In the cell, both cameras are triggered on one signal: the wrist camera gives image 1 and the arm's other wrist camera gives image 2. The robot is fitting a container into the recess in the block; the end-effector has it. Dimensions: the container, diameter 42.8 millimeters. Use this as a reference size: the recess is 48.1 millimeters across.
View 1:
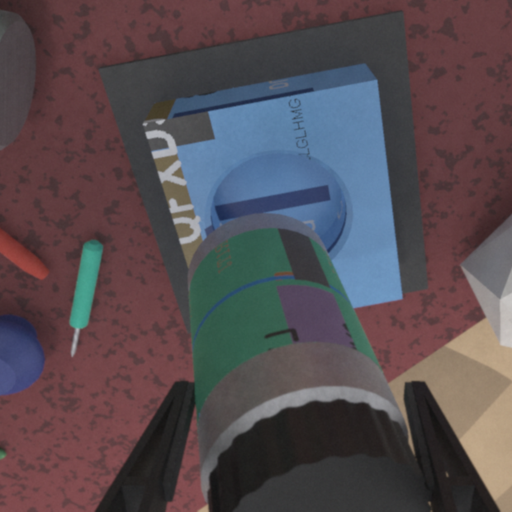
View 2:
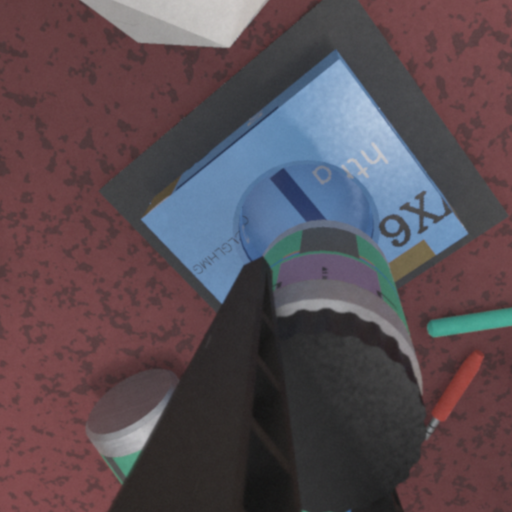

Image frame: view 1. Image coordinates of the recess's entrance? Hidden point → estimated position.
(279, 219)
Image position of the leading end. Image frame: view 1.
(258, 271)
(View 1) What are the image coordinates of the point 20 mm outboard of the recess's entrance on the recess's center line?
(281, 248)
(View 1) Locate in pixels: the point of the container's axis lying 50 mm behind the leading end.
(290, 395)
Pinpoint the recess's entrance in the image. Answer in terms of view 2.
(306, 231)
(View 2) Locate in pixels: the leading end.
(323, 284)
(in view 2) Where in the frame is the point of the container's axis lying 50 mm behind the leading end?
(322, 354)
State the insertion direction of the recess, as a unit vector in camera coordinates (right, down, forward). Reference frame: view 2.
[0.02, -0.44, 0.90]
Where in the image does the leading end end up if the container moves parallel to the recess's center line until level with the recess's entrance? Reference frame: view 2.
(320, 245)
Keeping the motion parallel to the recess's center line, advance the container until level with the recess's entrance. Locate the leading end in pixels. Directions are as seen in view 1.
(258, 224)
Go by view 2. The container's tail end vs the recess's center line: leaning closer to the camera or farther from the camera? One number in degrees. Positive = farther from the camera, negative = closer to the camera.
-8
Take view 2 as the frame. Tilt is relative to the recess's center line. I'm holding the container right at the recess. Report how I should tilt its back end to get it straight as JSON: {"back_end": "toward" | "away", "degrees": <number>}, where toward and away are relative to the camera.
{"back_end": "away", "degrees": 8}
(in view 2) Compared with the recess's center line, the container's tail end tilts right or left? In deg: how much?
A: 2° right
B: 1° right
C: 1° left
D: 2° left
D
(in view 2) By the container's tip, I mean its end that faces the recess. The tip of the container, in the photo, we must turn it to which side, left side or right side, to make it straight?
left
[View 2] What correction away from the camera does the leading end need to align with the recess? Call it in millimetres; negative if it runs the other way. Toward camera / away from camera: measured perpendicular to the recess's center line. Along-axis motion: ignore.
-5.8
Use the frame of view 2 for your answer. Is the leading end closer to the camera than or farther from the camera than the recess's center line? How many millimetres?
farther, 5.8 mm
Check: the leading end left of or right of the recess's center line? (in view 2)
right
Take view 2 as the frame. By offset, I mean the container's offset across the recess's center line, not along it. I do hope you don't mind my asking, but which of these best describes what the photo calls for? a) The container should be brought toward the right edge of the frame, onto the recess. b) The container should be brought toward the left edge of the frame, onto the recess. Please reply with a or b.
b
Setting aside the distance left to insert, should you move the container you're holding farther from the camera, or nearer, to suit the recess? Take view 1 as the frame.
Nearer
